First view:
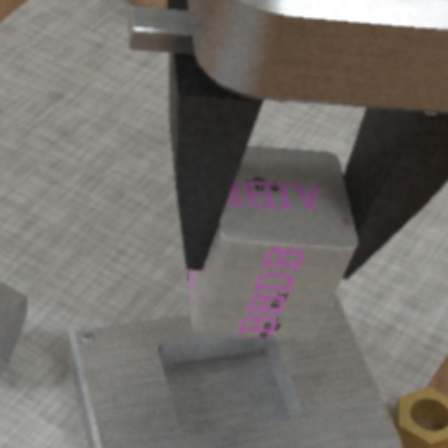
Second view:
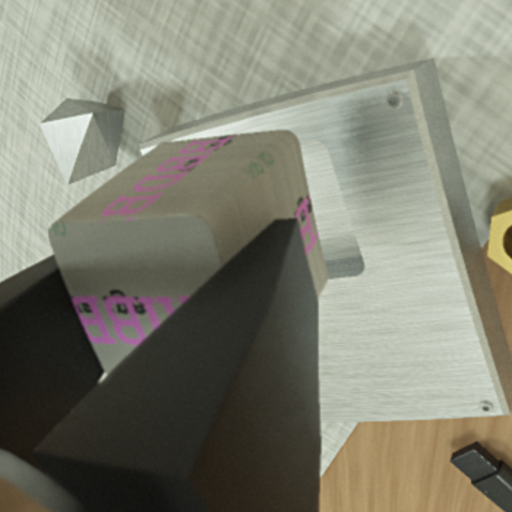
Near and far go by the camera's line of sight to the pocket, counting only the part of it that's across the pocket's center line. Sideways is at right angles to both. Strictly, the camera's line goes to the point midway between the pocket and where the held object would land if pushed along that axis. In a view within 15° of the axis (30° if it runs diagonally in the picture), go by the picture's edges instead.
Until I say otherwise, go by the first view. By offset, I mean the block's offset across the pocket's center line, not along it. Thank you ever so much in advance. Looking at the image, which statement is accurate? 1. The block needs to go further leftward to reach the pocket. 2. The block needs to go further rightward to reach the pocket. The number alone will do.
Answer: 1
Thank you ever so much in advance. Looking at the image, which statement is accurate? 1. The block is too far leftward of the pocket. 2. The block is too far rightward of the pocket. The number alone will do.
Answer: 2
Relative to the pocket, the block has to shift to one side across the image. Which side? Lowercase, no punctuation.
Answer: left
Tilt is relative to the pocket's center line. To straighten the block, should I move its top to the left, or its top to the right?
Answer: Top to the left
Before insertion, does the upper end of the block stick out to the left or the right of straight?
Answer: right
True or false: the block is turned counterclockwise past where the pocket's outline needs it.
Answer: False
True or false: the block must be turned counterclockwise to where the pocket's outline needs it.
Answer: True
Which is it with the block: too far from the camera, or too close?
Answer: Too far from the camera, 13.2 mm.
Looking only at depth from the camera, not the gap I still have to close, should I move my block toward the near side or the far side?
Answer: Toward the near side.
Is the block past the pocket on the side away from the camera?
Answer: Yes
